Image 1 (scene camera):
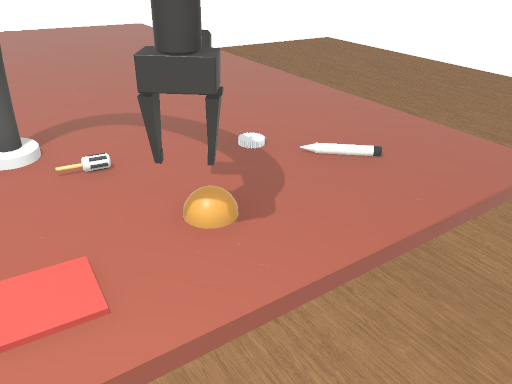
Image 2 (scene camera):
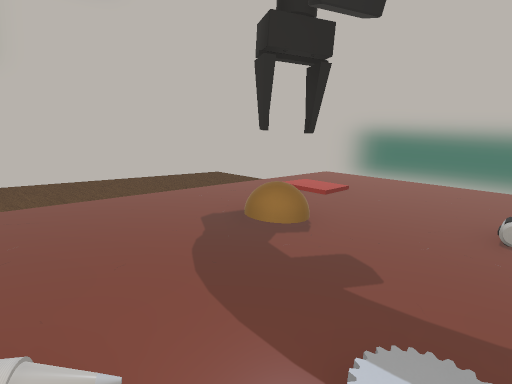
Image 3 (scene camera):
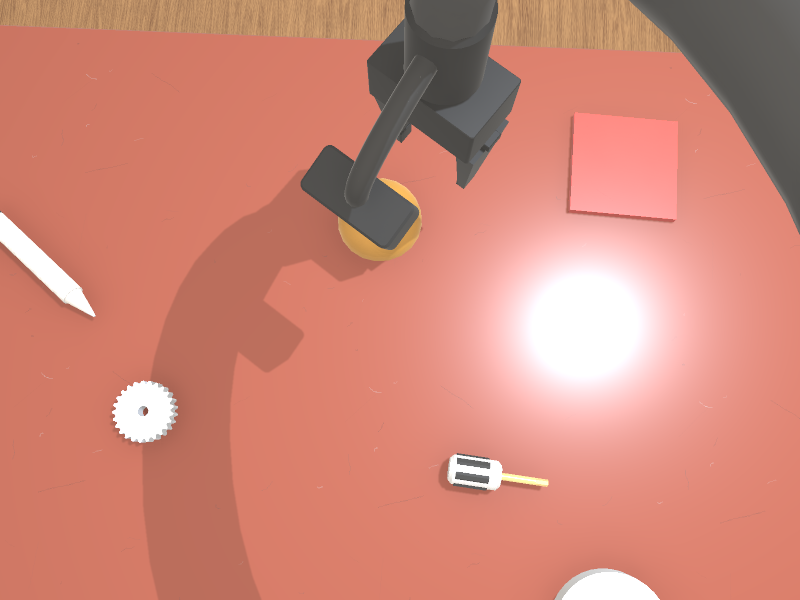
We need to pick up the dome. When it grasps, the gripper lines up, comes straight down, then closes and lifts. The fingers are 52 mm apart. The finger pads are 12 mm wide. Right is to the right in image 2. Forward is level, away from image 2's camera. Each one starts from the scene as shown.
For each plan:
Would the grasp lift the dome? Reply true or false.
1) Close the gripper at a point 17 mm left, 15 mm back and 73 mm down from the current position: false
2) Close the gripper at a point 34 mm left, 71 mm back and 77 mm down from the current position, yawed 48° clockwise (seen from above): false
